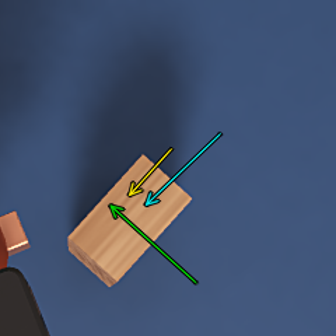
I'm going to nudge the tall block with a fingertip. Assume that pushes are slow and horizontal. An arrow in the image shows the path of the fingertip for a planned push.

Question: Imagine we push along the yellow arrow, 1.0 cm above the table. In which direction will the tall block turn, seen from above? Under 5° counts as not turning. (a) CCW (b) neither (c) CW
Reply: a
